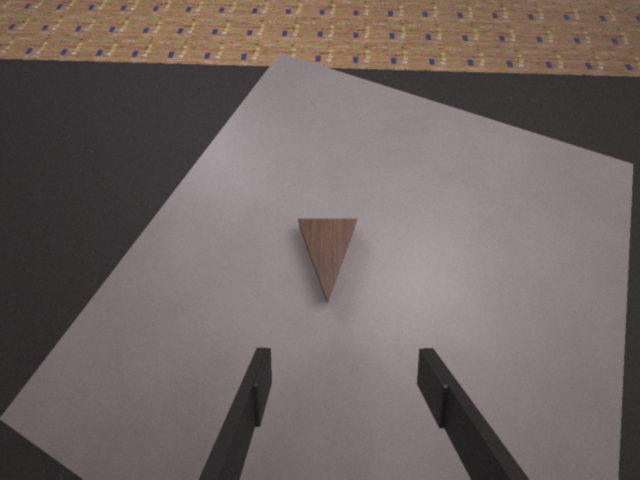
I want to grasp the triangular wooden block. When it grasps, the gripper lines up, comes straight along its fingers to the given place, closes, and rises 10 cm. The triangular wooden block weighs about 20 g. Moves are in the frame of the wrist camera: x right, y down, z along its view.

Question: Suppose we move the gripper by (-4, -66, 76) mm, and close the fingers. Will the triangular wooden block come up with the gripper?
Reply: No.
